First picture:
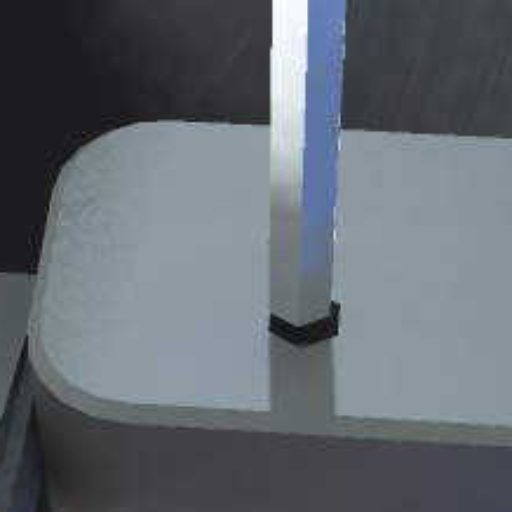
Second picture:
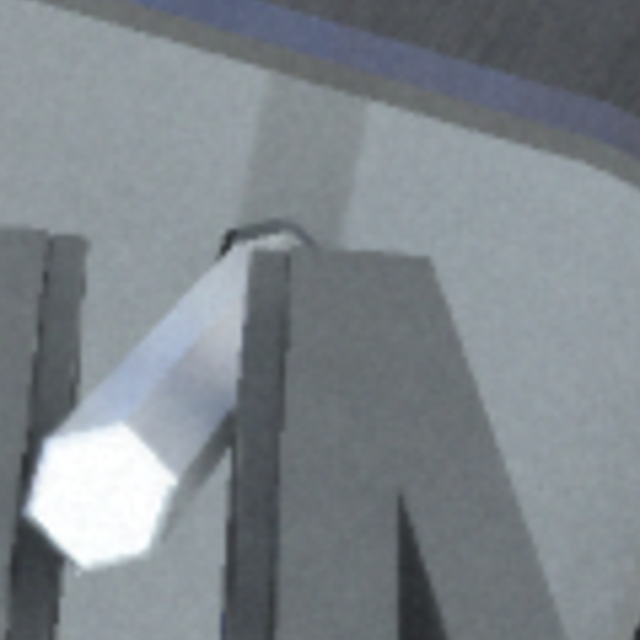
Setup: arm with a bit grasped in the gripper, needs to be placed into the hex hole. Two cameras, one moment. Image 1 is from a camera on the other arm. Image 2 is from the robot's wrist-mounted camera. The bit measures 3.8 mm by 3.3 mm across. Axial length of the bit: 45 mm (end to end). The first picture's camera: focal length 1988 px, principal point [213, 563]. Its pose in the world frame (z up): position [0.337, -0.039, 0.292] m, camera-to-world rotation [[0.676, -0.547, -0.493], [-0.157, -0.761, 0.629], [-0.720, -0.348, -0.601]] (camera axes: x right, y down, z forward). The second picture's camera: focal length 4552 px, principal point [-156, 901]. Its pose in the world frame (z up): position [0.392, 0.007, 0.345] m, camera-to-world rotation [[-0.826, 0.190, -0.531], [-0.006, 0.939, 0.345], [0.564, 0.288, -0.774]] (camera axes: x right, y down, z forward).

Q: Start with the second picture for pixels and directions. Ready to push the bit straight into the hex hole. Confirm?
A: Yes. It's lined up and straight, so push it straight in.
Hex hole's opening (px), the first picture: [304, 317]
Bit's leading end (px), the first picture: [300, 303]
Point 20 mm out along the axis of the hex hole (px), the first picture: [314, 36]
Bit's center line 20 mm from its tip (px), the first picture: [309, 16]
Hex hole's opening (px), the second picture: [271, 278]
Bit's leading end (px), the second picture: [275, 284]
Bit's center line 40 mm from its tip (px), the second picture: [124, 469]
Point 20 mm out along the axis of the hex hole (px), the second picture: [206, 356]
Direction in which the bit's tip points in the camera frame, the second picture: [0.18, -0.25, 0.95]
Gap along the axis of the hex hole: 1.2 mm
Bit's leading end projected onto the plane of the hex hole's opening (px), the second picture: [278, 280]
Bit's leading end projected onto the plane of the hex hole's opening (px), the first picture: [299, 317]
